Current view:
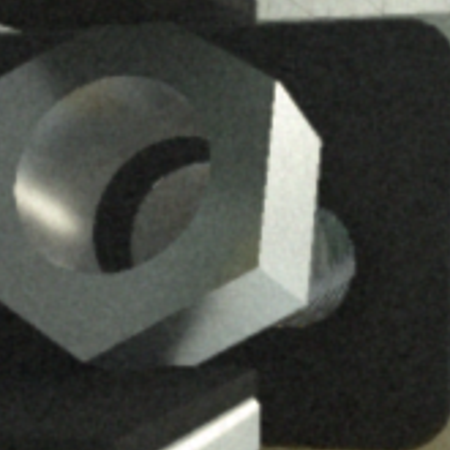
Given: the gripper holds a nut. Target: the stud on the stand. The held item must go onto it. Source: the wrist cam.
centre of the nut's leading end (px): [177, 221]
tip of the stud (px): [202, 241]
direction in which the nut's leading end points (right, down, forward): [0.22, 0.30, 0.93]
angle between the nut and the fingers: 18°
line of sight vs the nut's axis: 28°
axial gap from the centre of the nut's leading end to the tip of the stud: 6.5 mm
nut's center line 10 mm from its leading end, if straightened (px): [128, 208]
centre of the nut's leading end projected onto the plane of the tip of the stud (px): [203, 228]
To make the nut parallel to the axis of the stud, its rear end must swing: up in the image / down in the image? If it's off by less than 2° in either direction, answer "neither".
down
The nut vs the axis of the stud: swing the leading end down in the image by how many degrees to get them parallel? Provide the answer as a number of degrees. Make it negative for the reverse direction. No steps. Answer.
-10
